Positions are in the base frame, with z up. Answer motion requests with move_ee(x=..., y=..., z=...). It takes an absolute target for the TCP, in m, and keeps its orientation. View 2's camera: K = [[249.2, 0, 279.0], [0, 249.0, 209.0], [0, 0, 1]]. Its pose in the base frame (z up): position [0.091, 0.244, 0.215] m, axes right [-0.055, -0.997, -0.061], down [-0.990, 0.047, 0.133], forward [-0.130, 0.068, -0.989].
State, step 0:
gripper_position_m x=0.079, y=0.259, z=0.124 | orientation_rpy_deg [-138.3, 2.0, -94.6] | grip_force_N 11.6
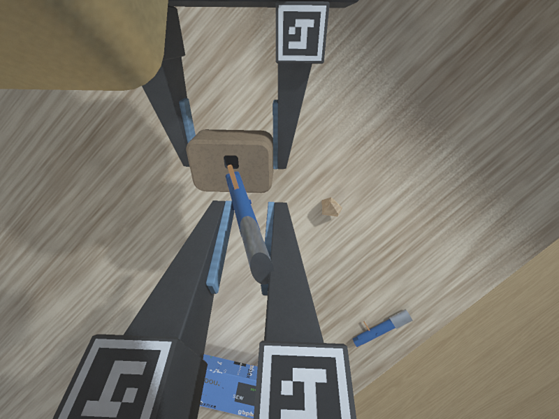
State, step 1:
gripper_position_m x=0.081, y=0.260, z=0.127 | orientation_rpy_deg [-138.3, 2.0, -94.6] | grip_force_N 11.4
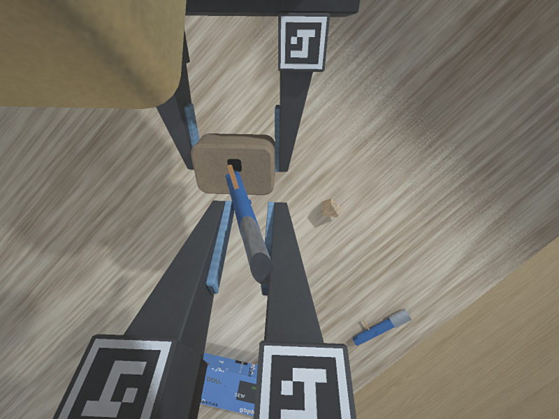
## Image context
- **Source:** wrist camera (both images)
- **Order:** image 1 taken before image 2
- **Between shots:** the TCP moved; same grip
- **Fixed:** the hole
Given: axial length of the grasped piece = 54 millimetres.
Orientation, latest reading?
[-138.3, 2.0, -94.6]
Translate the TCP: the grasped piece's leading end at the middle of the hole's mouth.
move_ee(x=0.087, y=0.261, z=0.118)
